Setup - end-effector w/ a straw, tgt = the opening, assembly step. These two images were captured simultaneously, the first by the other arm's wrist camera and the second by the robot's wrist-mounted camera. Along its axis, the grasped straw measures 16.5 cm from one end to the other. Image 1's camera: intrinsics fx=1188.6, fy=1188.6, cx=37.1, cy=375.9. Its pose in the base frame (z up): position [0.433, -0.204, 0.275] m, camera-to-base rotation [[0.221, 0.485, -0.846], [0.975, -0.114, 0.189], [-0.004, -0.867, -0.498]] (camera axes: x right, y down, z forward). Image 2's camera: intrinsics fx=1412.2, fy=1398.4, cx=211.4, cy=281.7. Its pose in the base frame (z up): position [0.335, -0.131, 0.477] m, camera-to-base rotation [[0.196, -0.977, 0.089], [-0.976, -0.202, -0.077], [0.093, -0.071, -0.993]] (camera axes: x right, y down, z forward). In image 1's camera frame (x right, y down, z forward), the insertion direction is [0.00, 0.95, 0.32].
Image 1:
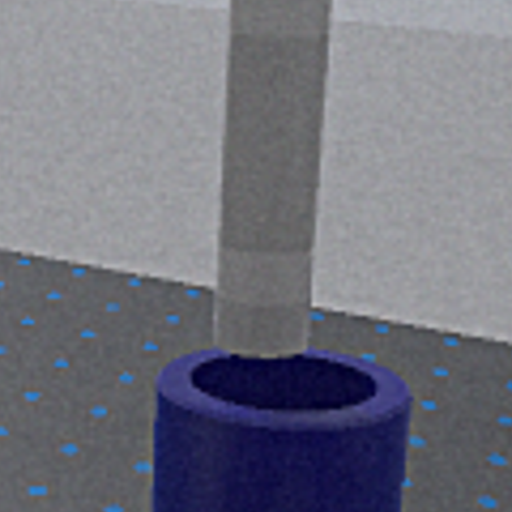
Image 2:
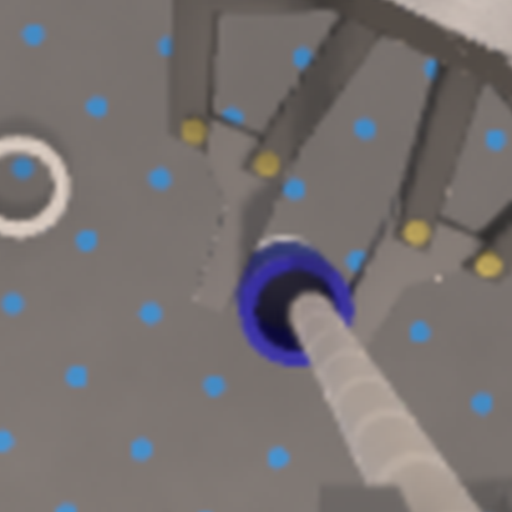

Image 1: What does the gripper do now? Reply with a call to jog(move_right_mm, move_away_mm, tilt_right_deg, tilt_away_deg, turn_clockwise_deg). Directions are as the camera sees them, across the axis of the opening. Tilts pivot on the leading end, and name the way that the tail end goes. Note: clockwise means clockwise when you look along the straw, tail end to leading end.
jog(2.0, 1.3, 0, 0, 0)
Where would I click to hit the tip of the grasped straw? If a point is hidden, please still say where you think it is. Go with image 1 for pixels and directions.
[260, 343]
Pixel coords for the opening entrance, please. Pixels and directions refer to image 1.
[282, 380]
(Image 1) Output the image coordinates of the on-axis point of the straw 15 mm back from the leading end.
[271, 155]
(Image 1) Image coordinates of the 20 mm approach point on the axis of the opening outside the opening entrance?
[299, 132]
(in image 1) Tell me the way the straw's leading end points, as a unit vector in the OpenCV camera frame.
[0.00, 0.95, 0.31]
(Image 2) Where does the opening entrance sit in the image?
[296, 310]
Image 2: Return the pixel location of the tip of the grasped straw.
[311, 313]
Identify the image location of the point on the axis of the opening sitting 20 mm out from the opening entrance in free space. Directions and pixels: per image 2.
[304, 326]
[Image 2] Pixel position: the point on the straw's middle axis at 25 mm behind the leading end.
[323, 334]
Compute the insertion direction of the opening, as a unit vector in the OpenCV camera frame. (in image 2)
[-0.01, -0.11, 0.99]
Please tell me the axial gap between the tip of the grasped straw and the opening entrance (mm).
3
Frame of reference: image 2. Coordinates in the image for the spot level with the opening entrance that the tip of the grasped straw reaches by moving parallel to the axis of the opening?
[309, 311]
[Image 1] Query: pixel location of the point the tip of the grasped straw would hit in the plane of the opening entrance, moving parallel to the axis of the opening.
[257, 383]
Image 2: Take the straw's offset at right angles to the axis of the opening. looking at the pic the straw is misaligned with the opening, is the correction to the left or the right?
to the left
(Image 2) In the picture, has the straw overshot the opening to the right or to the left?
It has overshot to the right.
